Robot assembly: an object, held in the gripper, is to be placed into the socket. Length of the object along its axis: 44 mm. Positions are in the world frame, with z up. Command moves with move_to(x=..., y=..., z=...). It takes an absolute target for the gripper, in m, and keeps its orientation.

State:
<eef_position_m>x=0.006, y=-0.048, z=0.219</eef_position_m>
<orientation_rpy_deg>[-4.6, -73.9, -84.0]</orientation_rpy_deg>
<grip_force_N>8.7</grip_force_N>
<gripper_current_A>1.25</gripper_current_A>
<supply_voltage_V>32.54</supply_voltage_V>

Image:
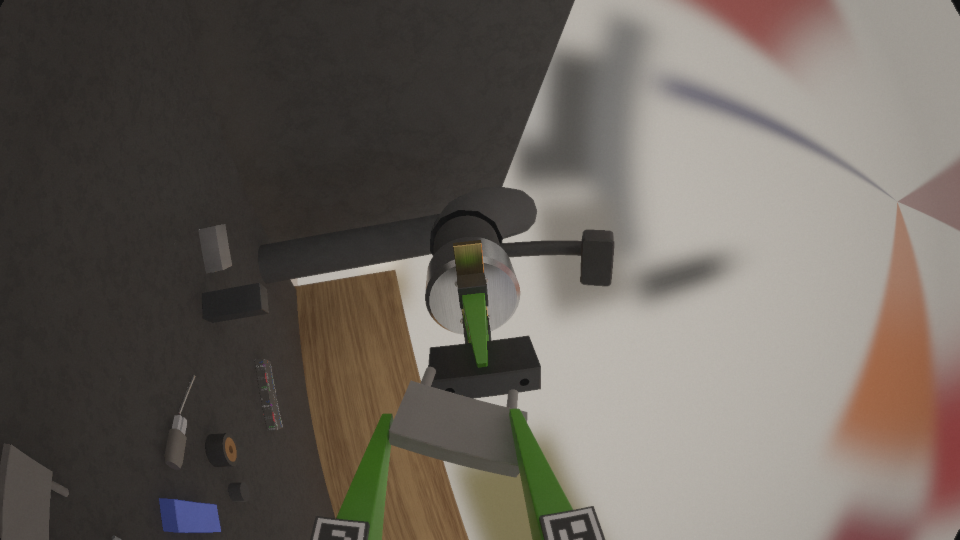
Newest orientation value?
[-4.6, -73.9, -84.0]
